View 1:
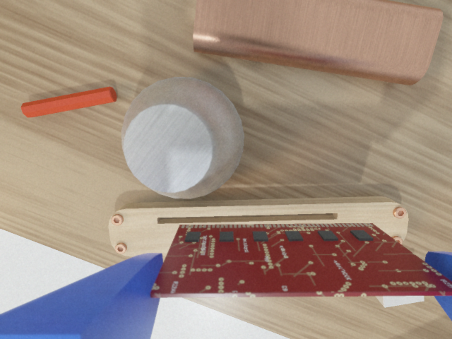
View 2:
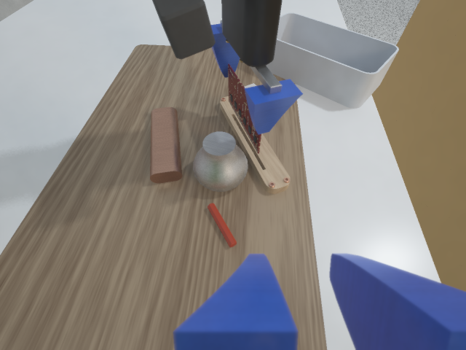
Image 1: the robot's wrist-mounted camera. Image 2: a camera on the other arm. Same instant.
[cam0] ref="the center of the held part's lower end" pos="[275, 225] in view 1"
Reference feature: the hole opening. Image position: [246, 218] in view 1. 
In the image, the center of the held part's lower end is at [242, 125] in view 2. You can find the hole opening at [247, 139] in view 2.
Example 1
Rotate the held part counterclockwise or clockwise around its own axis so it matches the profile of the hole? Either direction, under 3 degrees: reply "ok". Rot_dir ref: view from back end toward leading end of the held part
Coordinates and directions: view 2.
ok

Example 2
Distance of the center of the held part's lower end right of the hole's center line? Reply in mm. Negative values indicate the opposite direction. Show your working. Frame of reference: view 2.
Leading end at [242, 125], hole at [247, 139]
Gap along the axis ≈ 10.4 mm
Pushed straight in, it lands at [242, 132]
Its miss has a component of 5.3 px left
Scale that way ≈ 0.88 px/mm
Offset = 5.3 / 0.88 = 6.0 mm
Answer: -6.0

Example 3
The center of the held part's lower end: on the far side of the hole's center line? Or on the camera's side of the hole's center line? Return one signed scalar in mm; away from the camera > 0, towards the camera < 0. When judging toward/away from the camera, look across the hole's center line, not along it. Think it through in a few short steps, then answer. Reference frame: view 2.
View 2: leading end at [242, 125], hole at [247, 139]
View 1: leading end at [275, 225], hole at [246, 218]
Let g be the gap along the axis, d the offset away from view 2's camera, and s the offset to the right in view 2
s ≈ -6.0 mm
In view 2 it looks 15.2 mm out along the axis: 0.71 g + 0.71 d + 0.01 s = 15.2
In view 1 it looks 12.7 mm across the axis (right is positive): 0.83 d - 0.55 s = 12.7
Solving: g = 10.2 mm, d = 11.3 mm
Answer: 11.3
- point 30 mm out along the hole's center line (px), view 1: [252, 248]
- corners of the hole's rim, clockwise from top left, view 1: [158, 217], [336, 213], [336, 219], [158, 223]
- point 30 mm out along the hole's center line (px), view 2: [248, 118]
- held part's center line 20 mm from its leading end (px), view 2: [243, 110]
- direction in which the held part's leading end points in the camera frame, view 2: [0.01, 0.60, 0.80]
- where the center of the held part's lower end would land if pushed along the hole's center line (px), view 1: [271, 216]
